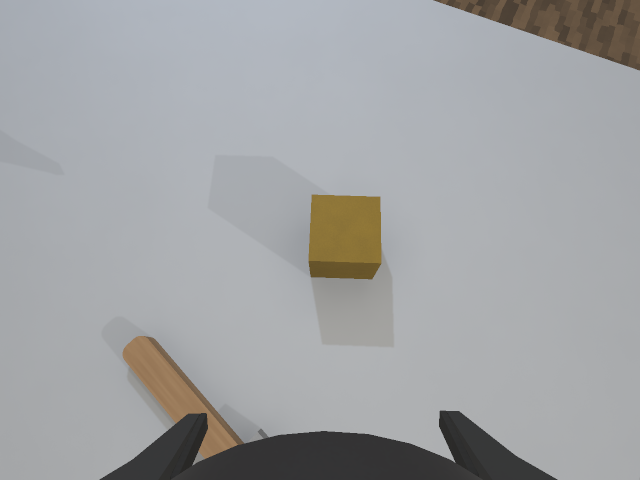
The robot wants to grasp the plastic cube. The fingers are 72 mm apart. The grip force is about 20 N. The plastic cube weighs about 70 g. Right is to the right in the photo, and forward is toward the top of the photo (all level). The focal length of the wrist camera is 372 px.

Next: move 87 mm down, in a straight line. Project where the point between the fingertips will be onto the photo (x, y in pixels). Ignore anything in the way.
(322, 396)

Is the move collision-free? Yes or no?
Yes
